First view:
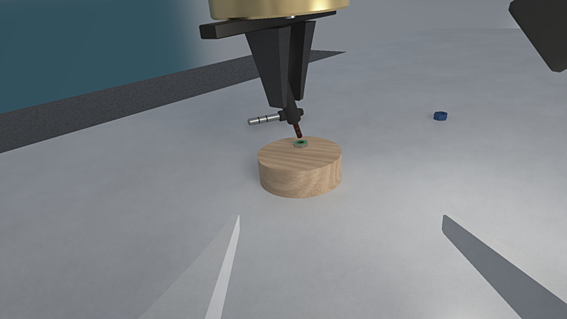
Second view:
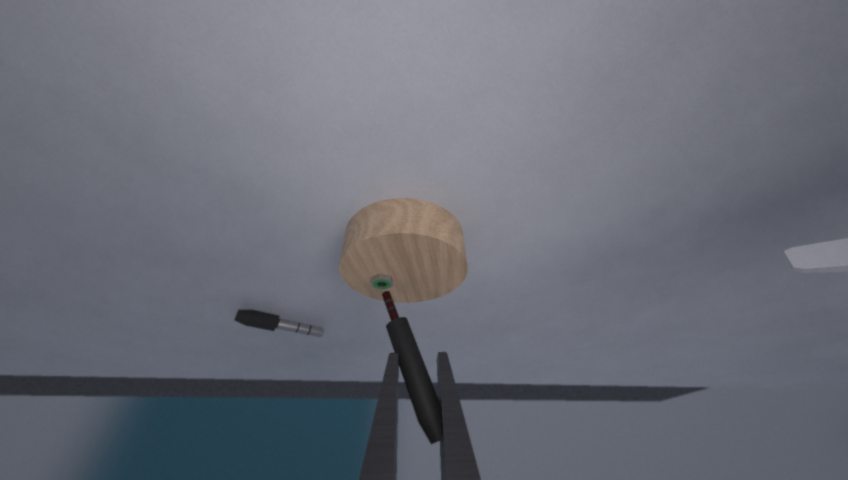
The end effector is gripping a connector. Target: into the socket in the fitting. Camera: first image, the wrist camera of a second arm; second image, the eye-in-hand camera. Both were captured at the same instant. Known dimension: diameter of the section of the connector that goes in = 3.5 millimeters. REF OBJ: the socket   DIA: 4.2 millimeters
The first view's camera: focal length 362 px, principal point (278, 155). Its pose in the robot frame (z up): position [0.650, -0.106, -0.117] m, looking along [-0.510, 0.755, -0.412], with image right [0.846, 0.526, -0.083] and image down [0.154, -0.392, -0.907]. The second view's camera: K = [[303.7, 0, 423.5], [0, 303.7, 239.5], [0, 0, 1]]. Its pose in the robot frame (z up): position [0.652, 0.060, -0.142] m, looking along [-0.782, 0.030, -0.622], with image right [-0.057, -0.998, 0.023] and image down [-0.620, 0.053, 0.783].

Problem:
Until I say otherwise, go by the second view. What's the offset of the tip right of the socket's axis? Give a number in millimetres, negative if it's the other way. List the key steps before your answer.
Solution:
Tip at (385, 292), socket at (381, 284)
Gap along the axis ≈ 4.5 mm
Pushed straight in, it lands at (386, 282)
Its miss has a component of 4.1 px right
Scale that way ≈ 2.39 px/mm
Offset = 4.1 / 2.39 = 1.7 mm
Answer: 1.7
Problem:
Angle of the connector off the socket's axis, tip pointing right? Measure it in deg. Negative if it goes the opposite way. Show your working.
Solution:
Tip at (385, 292)
50 mm back along its center line: (433, 423)
If it were straight, that would be at (376, 436)
The difference has a component of 56.5 px right
At about 3.18 px/mm, that's 56.5 / 3.18 = 17.8 mm
Its back end leans asin(17.8 / 50) = 21° that way, so its tip points left
Answer: -21
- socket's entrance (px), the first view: (300, 142)
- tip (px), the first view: (300, 137)
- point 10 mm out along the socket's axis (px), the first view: (299, 127)
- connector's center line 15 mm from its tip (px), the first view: (293, 118)
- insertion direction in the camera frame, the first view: [0.08, 0.91, 0.41]
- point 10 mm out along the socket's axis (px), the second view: (380, 306)
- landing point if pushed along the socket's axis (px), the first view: (300, 143)
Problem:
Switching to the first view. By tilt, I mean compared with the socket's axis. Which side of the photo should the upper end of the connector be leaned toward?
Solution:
The right.
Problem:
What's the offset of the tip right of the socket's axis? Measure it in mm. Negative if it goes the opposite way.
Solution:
-0.2
